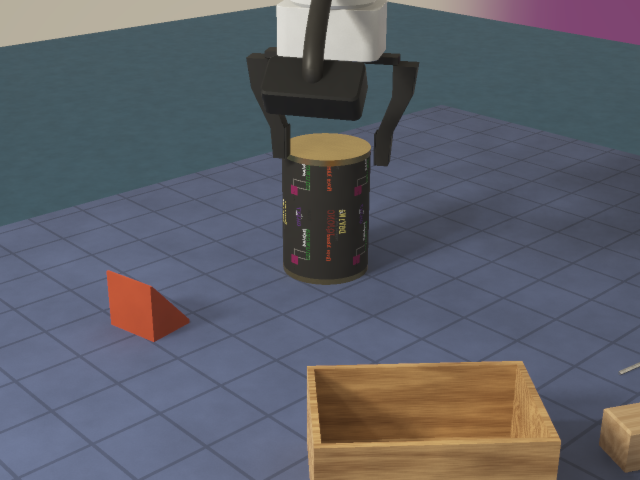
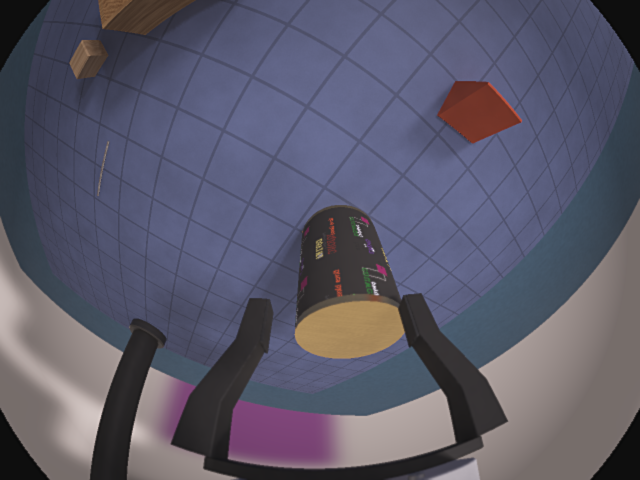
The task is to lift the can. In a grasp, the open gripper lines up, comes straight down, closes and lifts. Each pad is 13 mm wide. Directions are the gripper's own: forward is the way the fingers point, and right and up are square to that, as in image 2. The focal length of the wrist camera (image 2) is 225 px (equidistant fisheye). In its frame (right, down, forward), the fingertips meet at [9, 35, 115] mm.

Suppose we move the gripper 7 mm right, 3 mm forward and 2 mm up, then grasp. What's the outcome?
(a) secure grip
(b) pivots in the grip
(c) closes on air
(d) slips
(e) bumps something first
d

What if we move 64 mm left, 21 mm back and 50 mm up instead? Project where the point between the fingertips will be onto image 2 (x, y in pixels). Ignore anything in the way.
[169, 261]

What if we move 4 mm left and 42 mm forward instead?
[327, 255]

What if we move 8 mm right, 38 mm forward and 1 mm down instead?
[345, 259]

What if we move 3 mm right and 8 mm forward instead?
[341, 294]
